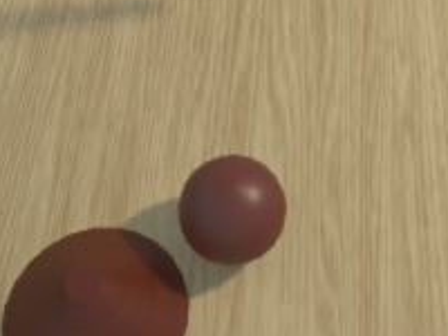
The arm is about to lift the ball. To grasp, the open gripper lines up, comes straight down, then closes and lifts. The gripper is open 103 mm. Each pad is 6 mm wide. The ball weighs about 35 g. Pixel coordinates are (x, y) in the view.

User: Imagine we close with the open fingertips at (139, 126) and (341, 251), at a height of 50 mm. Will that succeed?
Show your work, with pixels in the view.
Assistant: Way in: clear.
Between the pads: nothing. They close 2 mm short of it.
Answer: No.
